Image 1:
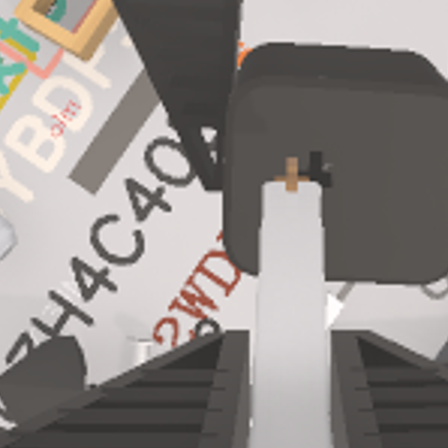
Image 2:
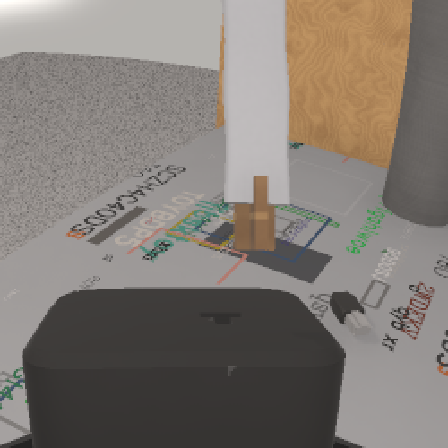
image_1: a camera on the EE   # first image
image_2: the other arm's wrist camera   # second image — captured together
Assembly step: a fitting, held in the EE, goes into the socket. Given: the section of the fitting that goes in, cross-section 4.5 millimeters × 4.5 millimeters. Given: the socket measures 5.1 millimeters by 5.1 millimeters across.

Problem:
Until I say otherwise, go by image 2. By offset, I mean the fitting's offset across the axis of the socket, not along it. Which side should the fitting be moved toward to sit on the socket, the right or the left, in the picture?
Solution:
left
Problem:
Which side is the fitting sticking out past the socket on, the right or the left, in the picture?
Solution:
right
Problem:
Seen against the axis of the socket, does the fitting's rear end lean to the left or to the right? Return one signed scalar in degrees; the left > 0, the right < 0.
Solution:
1
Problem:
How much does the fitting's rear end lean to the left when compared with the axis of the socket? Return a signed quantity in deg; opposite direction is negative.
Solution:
1
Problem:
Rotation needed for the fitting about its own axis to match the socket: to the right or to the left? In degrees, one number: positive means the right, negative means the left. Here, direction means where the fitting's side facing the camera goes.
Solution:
-3
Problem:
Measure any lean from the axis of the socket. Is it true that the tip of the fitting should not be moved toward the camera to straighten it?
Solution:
Yes
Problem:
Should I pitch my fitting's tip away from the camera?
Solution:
Yes.
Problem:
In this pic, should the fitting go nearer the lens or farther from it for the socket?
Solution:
Farther
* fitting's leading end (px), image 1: x=292, y=172
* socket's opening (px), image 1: x=315, y=169
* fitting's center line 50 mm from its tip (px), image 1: x=290, y=411
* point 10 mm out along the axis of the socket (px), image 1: x=317, y=188
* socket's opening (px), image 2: x=222, y=318
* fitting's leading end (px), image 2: x=256, y=250
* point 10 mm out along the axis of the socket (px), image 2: x=224, y=235
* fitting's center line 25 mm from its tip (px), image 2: x=255, y=40
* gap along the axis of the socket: 8.6 mm
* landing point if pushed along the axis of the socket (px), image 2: x=253, y=322
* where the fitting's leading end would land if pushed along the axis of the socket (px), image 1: x=291, y=156
